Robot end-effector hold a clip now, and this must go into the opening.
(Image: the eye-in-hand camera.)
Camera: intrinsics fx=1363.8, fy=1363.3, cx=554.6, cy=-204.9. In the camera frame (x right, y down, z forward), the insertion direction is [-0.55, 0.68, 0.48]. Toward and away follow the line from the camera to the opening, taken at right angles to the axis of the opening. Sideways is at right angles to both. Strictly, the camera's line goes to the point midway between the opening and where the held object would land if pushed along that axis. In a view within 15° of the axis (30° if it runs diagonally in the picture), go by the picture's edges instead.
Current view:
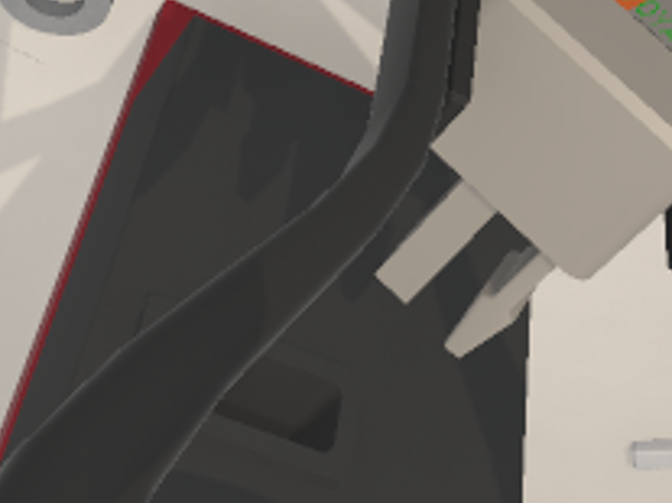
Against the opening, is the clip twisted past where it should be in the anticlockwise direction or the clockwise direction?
clockwise
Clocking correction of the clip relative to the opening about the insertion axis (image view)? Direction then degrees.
CCW 26 deg
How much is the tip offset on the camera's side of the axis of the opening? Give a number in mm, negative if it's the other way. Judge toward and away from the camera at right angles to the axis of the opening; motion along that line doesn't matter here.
-3.6
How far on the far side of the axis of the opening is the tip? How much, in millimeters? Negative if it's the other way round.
3.6
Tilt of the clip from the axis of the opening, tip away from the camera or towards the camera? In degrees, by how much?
Away, 1°
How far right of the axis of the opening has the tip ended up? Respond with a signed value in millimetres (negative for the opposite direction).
3.4
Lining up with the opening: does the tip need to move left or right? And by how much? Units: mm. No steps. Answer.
Left, 3.4 mm
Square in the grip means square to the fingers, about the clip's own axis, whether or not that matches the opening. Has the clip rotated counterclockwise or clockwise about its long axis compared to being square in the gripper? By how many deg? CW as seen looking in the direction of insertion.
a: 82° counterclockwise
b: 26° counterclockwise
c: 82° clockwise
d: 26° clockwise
d
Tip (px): [406, 269]
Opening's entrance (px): [248, 387]
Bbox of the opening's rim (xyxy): [144, 317, 343, 456]
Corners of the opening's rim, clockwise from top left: [165, 317], [343, 386], [332, 456], [144, 388]
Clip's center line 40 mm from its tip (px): [618, 46]
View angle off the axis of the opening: 36°
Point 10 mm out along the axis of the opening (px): [289, 344]
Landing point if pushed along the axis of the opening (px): [288, 389]
